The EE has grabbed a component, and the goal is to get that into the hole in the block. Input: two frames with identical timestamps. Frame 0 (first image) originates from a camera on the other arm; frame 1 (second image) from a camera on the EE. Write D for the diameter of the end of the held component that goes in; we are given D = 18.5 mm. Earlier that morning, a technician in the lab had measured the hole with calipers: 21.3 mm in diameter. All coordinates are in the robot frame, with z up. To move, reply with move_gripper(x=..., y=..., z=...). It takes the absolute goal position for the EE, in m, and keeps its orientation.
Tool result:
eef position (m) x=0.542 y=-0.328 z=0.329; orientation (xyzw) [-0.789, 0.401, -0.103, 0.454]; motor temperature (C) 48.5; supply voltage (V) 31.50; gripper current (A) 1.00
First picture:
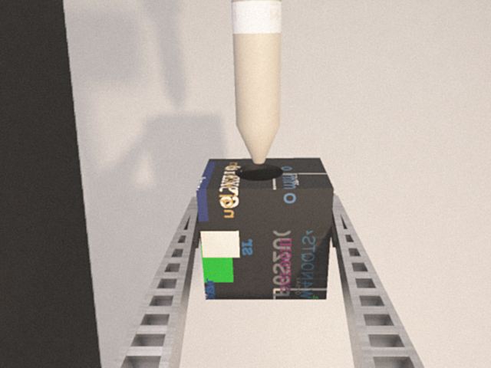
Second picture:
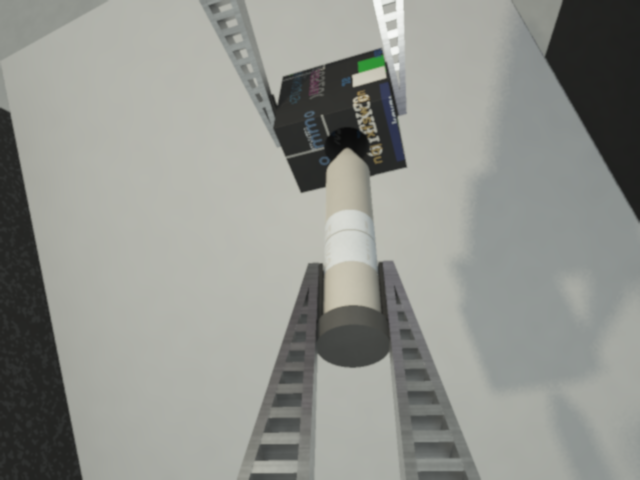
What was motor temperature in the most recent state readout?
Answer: 48.5 C
